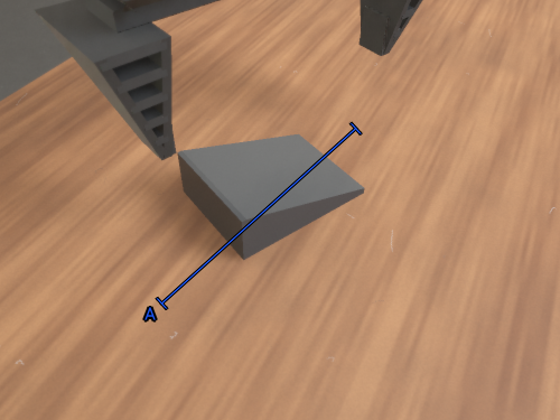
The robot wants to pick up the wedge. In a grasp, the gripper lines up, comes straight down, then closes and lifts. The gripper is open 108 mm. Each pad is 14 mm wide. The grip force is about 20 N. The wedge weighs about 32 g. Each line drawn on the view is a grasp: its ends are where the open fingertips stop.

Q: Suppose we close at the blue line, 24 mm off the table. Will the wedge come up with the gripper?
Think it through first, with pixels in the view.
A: Open fingertips: (161, 303) and (355, 128)
Way in: clear.
Between the pads: nothing. They close 3 mm short of it.
Answer: No
